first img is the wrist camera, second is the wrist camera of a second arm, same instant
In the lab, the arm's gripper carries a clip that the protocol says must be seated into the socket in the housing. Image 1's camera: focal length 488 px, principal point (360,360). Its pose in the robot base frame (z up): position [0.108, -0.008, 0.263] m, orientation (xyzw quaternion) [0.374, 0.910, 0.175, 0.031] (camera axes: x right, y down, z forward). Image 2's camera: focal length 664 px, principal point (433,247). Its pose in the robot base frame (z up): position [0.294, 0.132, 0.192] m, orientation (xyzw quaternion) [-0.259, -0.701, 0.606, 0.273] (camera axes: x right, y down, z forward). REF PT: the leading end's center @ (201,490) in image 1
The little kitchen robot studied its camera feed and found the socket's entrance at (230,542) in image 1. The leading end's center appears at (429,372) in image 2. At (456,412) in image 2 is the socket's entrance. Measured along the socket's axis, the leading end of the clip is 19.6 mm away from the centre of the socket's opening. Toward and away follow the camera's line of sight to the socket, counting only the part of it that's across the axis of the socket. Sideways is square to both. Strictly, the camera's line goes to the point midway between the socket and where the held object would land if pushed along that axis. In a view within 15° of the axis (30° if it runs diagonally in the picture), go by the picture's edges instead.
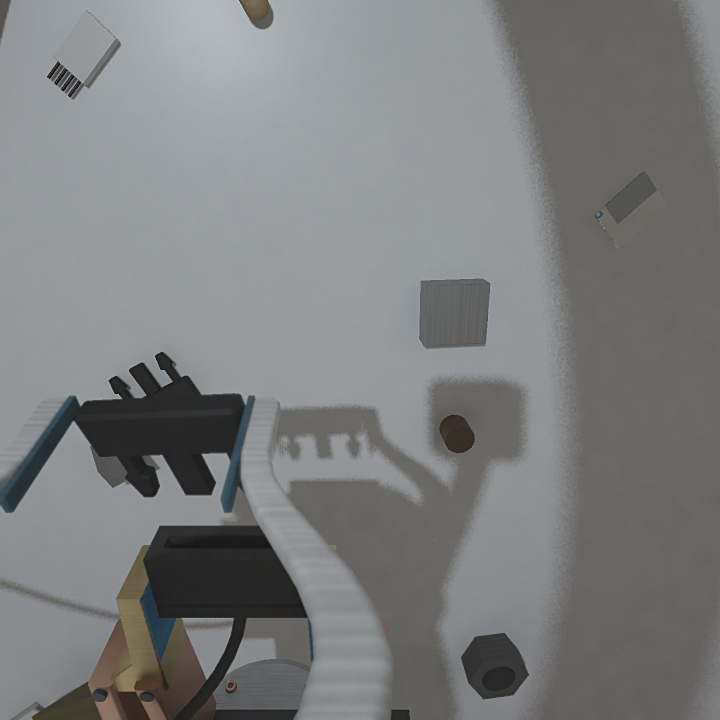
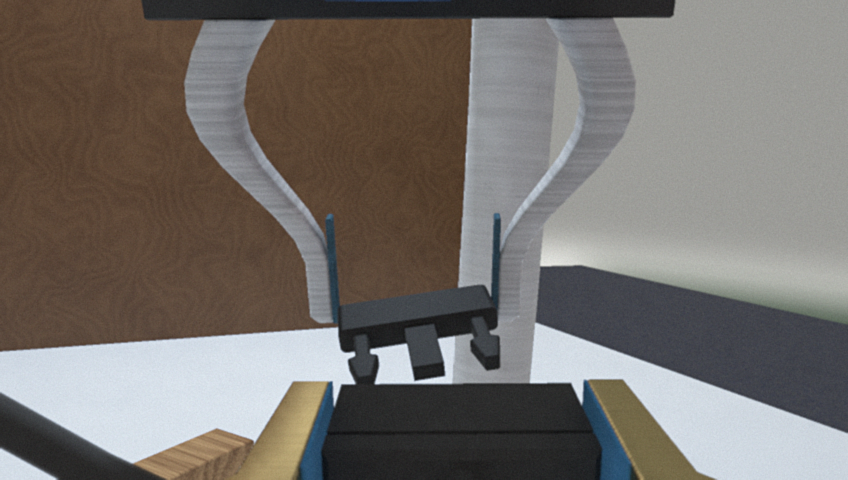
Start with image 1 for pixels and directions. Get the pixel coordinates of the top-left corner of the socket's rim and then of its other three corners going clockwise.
(168,535), (295,535), (293,548), (162,548)

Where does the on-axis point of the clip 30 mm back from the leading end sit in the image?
(159,412)

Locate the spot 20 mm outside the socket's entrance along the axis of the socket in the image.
(221,489)

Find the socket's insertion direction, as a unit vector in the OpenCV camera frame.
[0.00, 0.89, 0.45]

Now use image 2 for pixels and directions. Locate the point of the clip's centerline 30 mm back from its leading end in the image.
(414,308)

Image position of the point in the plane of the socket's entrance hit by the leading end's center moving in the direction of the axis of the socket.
(429,413)

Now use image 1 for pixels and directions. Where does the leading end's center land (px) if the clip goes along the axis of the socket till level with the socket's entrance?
(211,541)

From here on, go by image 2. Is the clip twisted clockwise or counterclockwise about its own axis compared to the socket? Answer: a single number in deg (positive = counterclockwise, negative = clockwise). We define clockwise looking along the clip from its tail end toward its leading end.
-6

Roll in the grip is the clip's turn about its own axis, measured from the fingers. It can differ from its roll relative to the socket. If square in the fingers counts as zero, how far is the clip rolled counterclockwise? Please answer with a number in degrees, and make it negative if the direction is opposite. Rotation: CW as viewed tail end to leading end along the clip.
-5

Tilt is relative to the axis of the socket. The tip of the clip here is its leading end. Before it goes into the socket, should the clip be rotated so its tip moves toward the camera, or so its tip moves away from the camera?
It should be rotated so its tip moves toward the camera.

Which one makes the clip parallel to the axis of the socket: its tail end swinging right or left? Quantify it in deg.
Right, 8°

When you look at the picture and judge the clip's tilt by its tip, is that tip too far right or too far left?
The tip is too far right.

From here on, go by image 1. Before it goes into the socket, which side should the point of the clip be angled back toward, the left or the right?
It should be angled back toward the left.

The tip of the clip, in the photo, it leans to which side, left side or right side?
right
